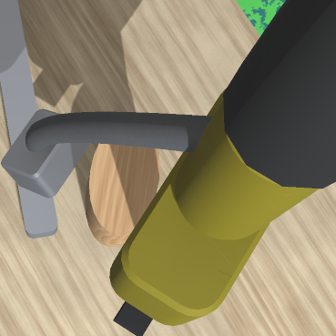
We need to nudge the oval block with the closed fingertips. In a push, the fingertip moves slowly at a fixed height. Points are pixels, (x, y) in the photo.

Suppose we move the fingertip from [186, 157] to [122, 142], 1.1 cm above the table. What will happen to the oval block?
It slides, and turns counterclockwise by about 30° (seen from above).
